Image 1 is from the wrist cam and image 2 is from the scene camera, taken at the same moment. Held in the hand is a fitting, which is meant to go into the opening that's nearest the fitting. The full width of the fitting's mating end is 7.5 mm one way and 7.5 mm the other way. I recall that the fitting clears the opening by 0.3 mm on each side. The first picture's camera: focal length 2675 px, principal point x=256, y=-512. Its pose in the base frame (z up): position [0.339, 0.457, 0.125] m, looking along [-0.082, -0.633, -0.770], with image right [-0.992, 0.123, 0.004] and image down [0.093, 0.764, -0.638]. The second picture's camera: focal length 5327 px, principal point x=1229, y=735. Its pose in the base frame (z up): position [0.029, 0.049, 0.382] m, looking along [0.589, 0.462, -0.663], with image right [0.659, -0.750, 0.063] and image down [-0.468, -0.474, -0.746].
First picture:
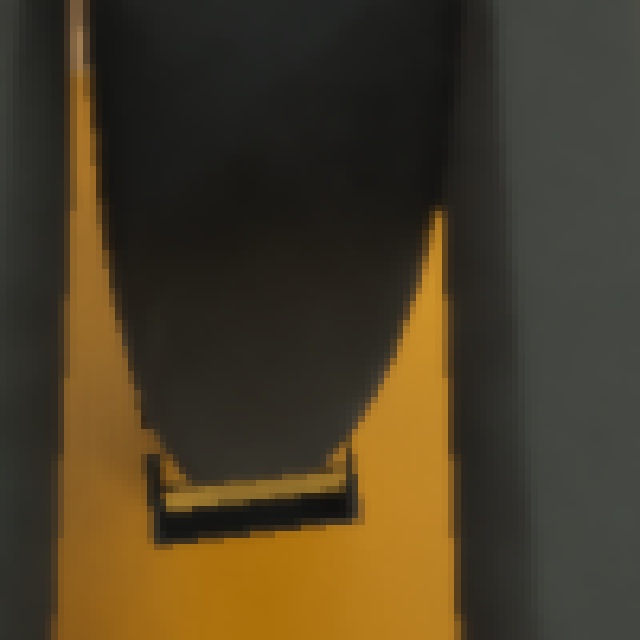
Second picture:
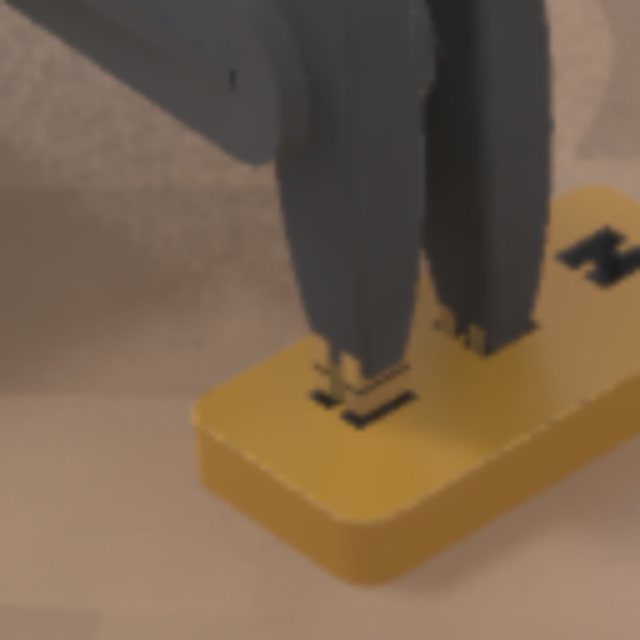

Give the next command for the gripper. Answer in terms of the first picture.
It's lined up and straight, so slide it straight in.
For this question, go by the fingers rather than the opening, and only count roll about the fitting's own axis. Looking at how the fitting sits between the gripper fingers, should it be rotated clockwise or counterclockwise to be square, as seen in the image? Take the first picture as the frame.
Clockwise
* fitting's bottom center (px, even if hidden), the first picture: x=243, y=425
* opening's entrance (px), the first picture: x=245, y=429
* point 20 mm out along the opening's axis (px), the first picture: x=245, y=234
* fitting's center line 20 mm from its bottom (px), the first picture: x=247, y=227
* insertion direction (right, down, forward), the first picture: [0.00, 0.64, 0.77]
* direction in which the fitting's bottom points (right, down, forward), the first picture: [-0.01, 0.64, 0.77]
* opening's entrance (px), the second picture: x=362, y=396
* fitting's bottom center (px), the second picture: x=363, y=393
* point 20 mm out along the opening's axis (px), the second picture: x=354, y=251
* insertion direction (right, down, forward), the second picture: [-0.06, 0.75, 0.66]
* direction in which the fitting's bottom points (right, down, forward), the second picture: [-0.06, 0.74, 0.67]
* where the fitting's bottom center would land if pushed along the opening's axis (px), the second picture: x=363, y=396
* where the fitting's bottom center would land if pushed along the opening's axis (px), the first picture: x=243, y=427
